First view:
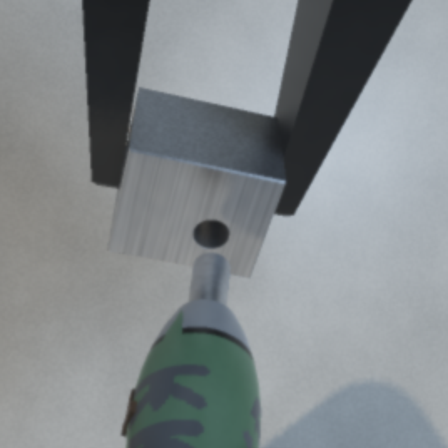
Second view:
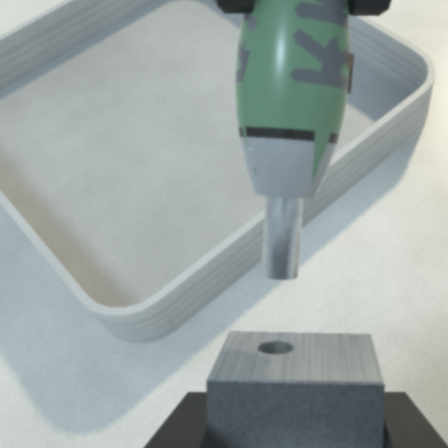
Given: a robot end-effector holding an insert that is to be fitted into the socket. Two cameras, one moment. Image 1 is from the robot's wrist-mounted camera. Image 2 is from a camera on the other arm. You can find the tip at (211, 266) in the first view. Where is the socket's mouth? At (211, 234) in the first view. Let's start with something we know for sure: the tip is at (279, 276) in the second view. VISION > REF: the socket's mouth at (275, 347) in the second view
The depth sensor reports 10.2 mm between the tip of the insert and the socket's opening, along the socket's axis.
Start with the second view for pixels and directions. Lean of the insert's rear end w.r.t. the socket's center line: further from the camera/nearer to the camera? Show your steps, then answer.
If it were straight, the insert would be seen about 76° from end-on
It's seen about 78° from end-on
Its rear end leans 78 - 76 = 2° further from the camera, so its tip points nearer to the camera
Answer: further
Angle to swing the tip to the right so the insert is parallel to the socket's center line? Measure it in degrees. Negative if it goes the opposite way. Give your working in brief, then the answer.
Tip at (279, 276)
20 mm back along its center line: (290, 105)
If it were straight, that would be at (279, 104)
The difference has a component of 10.9 px to the right
At about 8.77 px/mm, that's 10.9 / 8.77 = 1.2 mm
Its rear end leans asin(1.2 / 20) = 3° that way, so its tip points to the left
Answer: 3
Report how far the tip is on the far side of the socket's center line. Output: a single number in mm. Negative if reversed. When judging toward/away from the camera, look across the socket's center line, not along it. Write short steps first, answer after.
The second view: tip at (279, 276), socket at (275, 347)
The first view: tip at (211, 266), socket at (211, 234)
Let g be the gap along the axis, d the offset away from the second view's camera, and s the offset to the right in the second view
s ≈ 0.4 mm
In the second view it looks 8.5 mm out along the axis: 0.93 g + 0.36 d = 8.5
In the first view it looks 3.8 mm out along the axis: 0.61 g + 0.78 d - 0.13 s = 3.8
Solving: g = 10.4 mm, d = -3.2 mm
Answer: -3.2
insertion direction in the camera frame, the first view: [0.04, -0.63, 0.78]
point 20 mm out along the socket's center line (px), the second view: (275, 192)
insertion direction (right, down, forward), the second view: [-0.01, 0.98, 0.20]
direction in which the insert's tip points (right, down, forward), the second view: [-0.07, 0.98, 0.17]
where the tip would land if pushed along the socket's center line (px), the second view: (279, 356)
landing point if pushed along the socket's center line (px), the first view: (212, 215)
